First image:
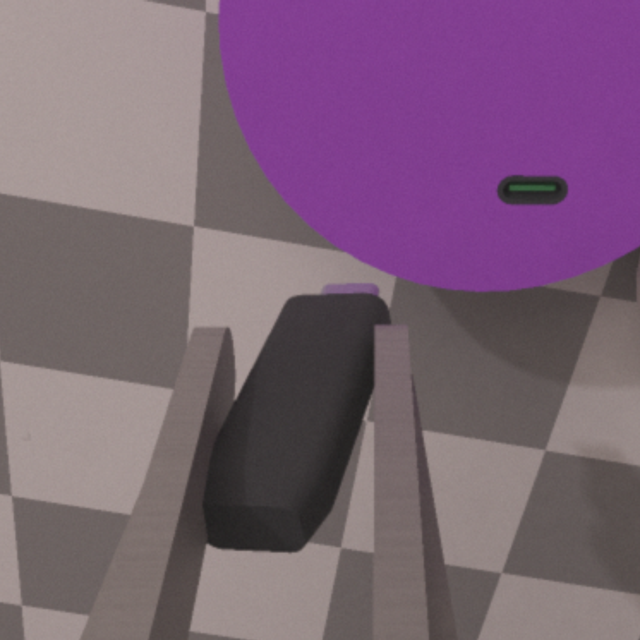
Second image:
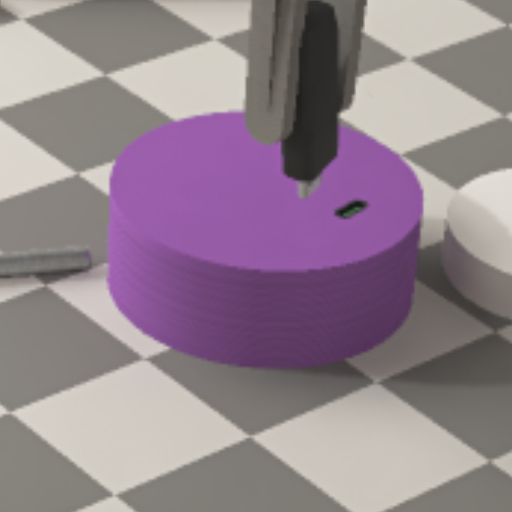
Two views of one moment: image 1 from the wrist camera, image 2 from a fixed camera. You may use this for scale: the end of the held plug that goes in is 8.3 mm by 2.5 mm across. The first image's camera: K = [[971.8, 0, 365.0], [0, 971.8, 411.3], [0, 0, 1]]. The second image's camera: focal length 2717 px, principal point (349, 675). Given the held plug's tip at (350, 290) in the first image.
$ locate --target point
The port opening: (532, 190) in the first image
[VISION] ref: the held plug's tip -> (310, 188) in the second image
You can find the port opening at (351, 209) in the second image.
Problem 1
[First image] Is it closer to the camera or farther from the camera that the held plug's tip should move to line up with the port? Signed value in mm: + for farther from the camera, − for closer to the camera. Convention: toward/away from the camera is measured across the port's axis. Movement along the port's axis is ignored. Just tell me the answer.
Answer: -6
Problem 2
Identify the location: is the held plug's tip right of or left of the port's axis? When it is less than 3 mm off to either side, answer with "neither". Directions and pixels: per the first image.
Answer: left
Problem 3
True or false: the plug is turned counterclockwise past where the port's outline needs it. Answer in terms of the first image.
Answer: True
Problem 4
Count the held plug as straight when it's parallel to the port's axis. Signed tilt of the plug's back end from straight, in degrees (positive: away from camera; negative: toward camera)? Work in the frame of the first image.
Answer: +2°
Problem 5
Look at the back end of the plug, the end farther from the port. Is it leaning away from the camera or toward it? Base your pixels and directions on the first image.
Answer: Away
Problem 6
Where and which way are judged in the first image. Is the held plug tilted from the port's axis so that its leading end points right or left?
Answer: right
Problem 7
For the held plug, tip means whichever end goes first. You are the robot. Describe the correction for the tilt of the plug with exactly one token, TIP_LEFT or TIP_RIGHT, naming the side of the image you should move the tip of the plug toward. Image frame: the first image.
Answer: TIP_LEFT
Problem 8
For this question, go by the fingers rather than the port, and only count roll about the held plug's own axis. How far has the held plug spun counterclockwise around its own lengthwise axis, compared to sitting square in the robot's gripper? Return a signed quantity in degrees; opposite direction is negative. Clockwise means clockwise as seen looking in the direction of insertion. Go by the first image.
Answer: 9
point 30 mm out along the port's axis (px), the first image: (550, 294)
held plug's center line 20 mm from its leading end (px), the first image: (314, 376)
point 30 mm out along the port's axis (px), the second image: (361, 95)
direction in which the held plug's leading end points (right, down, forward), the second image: [-0.01, 0.67, 0.74]
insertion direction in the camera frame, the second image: [-0.08, 0.76, 0.64]
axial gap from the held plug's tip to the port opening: 18 mm
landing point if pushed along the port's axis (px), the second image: (304, 259)
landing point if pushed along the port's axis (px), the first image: (359, 229)
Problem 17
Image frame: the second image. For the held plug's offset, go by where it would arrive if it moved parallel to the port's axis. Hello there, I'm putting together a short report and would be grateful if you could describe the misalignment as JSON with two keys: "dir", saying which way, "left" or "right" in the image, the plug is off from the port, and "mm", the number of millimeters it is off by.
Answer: {"dir": "left", "mm": 10}
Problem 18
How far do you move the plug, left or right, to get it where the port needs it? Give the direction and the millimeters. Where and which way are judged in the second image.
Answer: 10 mm right
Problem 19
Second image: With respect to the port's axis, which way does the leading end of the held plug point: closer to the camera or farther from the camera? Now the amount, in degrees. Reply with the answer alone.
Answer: 8° farther
